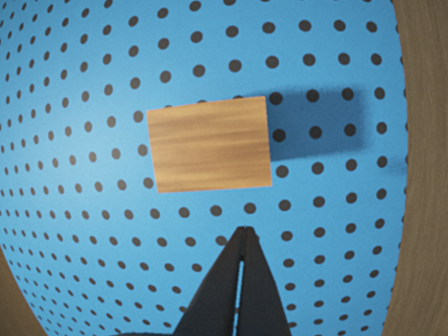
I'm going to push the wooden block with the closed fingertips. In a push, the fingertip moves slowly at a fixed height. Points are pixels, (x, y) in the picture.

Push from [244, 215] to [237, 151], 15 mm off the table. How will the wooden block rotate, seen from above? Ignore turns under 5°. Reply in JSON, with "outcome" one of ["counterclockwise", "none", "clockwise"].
{"outcome": "counterclockwise"}
